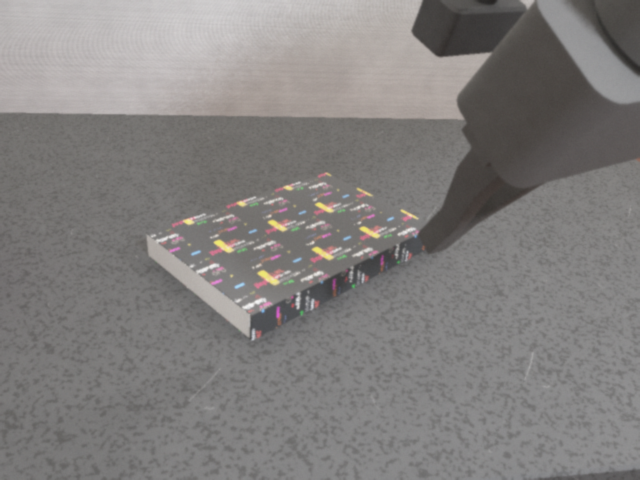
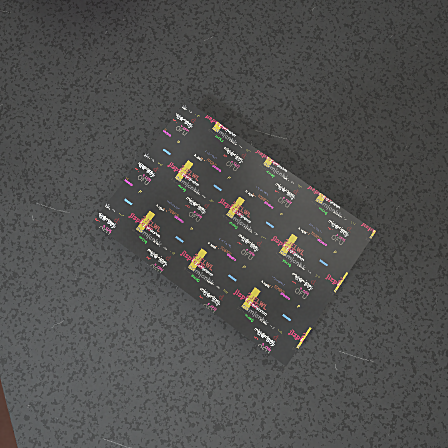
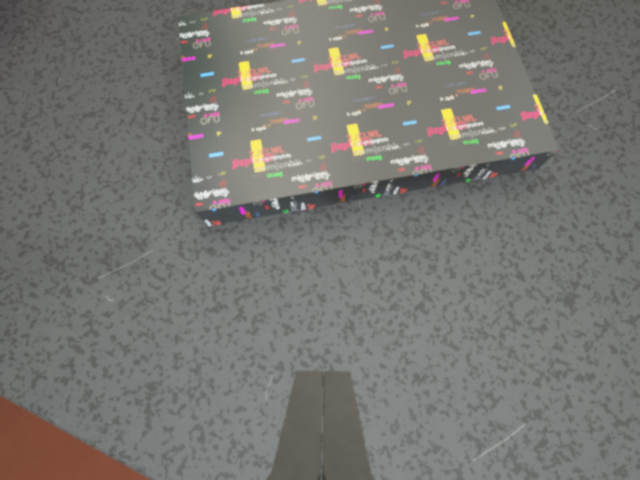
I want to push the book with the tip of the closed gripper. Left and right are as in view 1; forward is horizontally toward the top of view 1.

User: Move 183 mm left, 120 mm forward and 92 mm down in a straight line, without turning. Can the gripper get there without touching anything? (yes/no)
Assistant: no
